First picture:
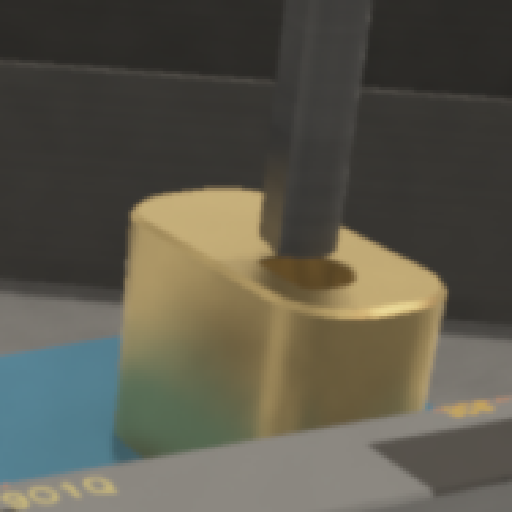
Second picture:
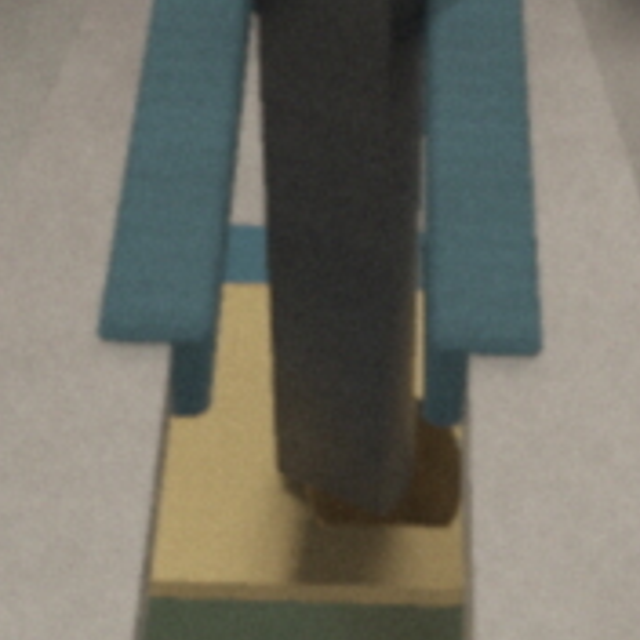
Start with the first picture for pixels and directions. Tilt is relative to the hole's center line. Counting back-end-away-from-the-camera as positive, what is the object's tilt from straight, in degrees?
2.9 degrees
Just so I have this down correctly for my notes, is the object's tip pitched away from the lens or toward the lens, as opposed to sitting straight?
Toward
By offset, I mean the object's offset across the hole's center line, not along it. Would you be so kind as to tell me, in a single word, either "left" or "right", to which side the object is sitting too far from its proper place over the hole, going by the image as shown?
left
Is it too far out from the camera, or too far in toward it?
Too far out from the camera, 3.3 mm.
